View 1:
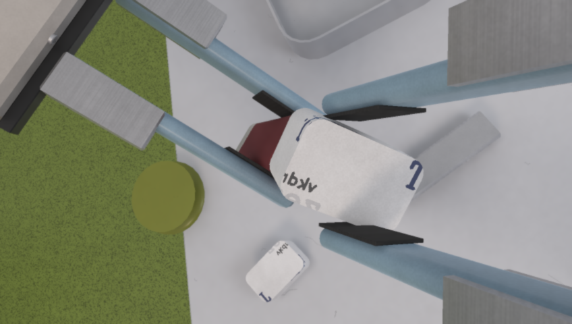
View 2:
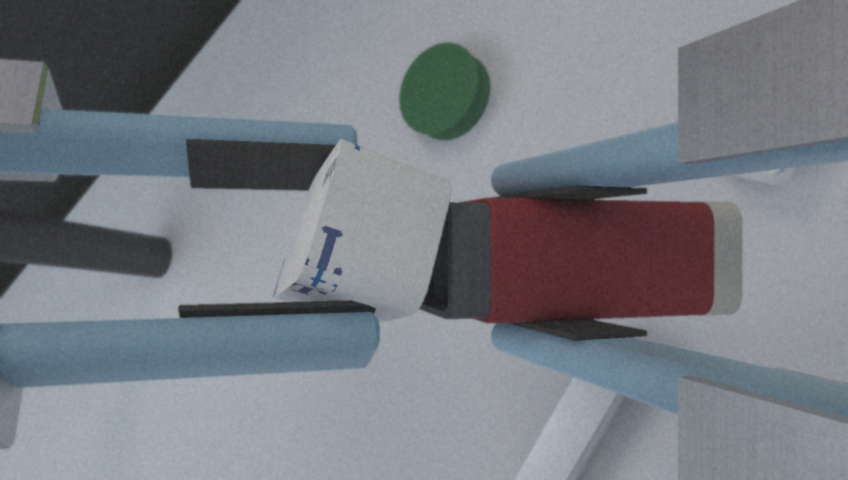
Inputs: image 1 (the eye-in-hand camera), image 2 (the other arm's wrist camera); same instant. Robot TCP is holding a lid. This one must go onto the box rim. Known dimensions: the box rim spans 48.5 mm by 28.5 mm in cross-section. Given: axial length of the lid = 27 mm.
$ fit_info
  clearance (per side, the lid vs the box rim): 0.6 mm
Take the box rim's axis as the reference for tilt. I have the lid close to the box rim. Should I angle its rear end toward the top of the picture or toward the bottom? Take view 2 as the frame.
Bottom
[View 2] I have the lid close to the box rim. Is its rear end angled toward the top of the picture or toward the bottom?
Top
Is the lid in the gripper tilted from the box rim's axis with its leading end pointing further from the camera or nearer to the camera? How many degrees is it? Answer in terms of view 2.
Further, 1°
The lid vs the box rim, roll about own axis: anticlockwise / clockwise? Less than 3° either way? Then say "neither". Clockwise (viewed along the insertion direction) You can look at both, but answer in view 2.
Anticlockwise
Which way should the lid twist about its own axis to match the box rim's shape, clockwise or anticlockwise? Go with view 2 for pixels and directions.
Clockwise
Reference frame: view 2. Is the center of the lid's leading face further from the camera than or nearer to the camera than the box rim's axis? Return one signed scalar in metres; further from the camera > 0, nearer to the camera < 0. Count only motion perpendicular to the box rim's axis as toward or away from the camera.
-0.0036
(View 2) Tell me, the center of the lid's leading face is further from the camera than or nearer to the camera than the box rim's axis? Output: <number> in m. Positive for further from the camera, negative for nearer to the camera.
-0.0036
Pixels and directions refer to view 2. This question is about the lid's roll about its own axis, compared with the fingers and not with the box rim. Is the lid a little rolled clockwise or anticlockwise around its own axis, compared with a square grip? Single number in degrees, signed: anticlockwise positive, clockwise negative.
-21
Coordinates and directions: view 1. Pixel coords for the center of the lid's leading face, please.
[333, 160]
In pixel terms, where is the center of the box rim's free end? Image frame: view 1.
[333, 164]
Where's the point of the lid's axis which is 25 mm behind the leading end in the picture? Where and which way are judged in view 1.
[352, 178]
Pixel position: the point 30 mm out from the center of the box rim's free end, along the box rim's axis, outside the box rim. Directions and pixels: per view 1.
[367, 166]
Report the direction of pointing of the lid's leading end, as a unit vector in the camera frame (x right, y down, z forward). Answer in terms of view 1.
[-0.19, -0.28, 0.94]
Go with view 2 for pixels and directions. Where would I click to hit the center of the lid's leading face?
[403, 259]
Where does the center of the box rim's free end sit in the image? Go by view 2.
[423, 258]
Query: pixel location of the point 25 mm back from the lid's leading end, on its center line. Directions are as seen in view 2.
[312, 229]
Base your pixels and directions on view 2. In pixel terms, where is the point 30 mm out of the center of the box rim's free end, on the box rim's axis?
[312, 259]
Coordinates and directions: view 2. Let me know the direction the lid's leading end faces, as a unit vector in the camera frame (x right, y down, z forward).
[0.91, 0.31, 0.27]
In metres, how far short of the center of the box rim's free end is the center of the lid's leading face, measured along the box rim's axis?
0.0065 m
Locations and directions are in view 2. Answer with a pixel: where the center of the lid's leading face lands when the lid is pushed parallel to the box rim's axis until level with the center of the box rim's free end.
[427, 259]
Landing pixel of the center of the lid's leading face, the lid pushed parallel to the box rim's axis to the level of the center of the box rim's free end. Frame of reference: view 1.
[327, 160]
